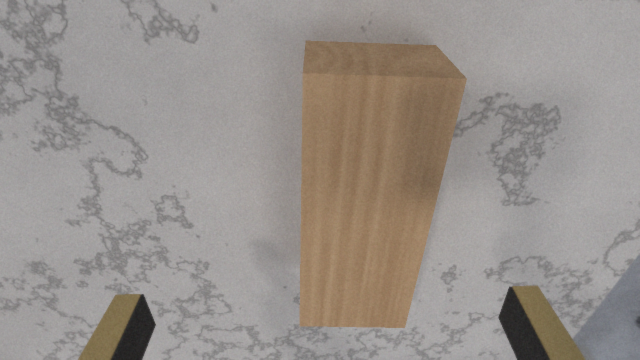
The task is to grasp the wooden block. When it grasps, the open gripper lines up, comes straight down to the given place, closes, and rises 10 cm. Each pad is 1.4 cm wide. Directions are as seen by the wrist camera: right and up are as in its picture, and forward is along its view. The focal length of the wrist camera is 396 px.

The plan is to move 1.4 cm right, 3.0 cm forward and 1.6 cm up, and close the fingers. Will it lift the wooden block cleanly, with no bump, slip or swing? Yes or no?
No
